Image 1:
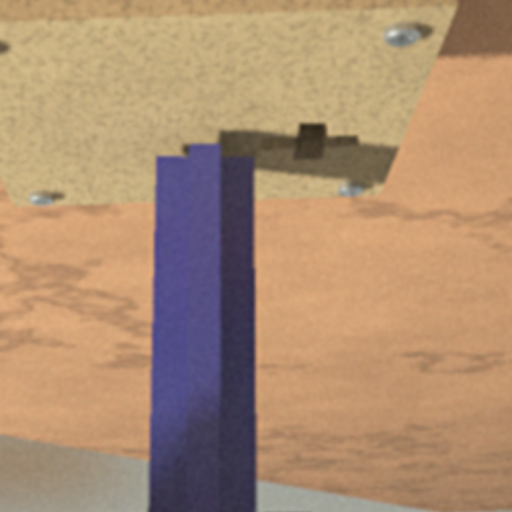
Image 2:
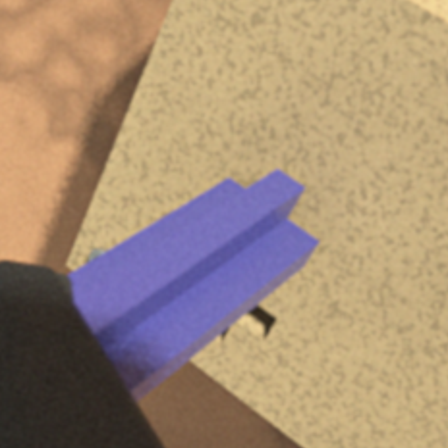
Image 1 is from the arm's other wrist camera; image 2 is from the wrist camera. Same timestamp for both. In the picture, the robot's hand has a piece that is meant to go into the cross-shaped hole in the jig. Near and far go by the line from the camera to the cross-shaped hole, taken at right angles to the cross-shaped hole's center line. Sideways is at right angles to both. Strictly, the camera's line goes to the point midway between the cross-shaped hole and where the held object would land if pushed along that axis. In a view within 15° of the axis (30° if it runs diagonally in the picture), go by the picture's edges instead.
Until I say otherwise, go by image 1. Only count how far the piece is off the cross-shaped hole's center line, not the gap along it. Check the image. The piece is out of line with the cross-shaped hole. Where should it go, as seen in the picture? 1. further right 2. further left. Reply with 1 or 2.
1
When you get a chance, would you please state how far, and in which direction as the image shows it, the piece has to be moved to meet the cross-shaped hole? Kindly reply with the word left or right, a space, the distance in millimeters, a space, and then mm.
right 15.7 mm
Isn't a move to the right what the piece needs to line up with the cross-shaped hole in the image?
Yes
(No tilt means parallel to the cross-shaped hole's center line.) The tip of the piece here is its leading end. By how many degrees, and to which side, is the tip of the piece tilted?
2° to the right
